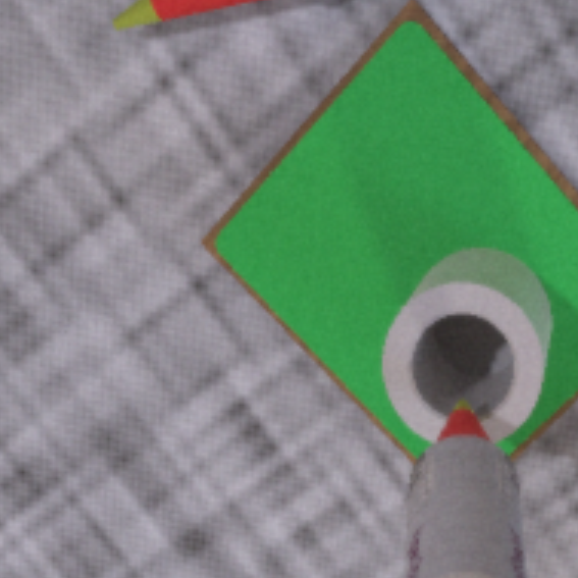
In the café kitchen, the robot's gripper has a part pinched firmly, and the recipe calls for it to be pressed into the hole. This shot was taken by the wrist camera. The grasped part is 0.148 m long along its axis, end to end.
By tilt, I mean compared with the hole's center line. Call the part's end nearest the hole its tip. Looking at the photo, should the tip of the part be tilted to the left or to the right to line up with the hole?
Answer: To the right.

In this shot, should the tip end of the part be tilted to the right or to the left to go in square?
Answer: It should be tilted to the right.

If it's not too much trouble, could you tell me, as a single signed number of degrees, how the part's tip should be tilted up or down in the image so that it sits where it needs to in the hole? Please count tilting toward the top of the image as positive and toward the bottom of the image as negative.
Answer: -8°

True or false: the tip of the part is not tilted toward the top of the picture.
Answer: False

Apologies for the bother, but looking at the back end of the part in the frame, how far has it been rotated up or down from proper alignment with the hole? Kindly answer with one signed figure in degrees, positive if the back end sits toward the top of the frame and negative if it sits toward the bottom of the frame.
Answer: -8°

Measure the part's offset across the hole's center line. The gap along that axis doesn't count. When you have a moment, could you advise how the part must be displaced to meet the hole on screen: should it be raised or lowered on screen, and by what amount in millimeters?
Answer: Raised, 5.9 mm

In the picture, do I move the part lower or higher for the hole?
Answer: Move it higher in the picture.

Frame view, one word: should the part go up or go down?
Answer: up
